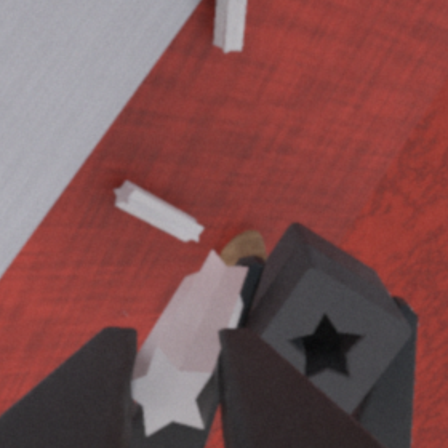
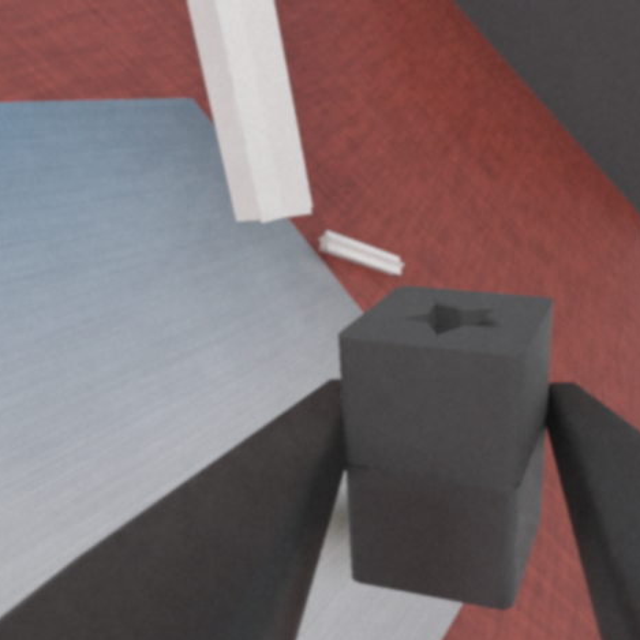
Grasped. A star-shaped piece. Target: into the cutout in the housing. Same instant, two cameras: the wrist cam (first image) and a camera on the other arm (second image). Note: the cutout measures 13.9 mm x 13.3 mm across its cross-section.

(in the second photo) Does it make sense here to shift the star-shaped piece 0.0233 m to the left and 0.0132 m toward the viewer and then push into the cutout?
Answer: Not yet. That move goes the wrong way. Tilt the star-shaped piece's tail end 7.2 deg to the right and 2.8 deg toward the viewer, pivoting on its tip. Turn it 7.0 deg clockwise, as seen from its tail end. Move the star-shaped piece 0.0233 m to the right and 0.0132 m toward the viewer. Then guide it straight in.
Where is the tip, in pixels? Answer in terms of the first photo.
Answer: (218, 282)
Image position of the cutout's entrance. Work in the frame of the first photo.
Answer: (326, 349)
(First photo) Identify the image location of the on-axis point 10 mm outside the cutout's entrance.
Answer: (332, 369)
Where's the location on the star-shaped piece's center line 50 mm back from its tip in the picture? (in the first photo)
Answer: (174, 377)
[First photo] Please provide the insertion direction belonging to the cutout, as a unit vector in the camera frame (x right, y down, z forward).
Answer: [0.03, -0.34, 0.94]
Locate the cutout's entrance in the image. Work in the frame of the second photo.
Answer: (452, 315)
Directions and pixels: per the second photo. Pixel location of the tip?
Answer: (278, 215)
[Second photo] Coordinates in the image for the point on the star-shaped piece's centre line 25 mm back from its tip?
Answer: (239, 22)
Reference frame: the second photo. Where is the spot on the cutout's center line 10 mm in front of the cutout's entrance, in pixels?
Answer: (453, 242)
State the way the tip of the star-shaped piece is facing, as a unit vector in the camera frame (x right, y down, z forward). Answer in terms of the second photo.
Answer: [0.13, 0.93, 0.34]
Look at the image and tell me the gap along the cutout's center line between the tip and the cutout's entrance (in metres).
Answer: 0.0114 m
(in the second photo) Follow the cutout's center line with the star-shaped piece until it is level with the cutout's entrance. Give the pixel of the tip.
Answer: (284, 293)
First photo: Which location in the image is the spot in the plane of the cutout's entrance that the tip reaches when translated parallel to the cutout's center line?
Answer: (217, 263)
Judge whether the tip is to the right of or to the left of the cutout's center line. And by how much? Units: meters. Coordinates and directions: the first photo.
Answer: left, 0.0166 m
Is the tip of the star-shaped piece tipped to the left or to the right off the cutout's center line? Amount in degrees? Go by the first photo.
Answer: right, 5.6 deg
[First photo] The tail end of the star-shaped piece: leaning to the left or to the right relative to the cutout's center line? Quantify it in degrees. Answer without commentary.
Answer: left, 5.6 deg
